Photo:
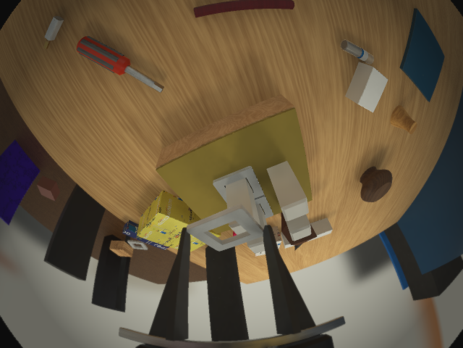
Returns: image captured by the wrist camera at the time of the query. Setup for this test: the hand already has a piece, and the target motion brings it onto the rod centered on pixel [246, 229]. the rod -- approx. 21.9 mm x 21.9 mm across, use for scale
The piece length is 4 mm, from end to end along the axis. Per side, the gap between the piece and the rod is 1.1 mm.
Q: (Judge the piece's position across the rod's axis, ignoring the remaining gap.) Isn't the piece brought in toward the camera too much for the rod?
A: Yes
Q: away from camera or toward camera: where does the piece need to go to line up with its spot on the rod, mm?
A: away from camera, 21.1 mm
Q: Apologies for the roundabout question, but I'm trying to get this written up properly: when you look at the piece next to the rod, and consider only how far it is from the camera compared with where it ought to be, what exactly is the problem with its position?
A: It's too close to the camera
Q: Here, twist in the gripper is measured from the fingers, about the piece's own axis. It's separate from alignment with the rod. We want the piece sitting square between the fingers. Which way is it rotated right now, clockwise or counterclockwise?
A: Right now it's rotated counterclockwise, by 30°.
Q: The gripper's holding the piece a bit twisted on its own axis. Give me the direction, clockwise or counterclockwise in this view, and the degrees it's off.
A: Counterclockwise, 30°
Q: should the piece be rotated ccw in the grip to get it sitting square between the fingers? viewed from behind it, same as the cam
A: no
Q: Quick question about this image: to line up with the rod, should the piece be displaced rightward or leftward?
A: It should be displaced rightward.
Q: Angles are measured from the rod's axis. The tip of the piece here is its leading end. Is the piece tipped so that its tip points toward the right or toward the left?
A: Its tip points toward the left.
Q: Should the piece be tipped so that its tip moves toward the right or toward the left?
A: Its tip should move toward the right.
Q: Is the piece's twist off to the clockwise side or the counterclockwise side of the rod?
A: counterclockwise
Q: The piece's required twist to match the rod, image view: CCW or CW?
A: CW
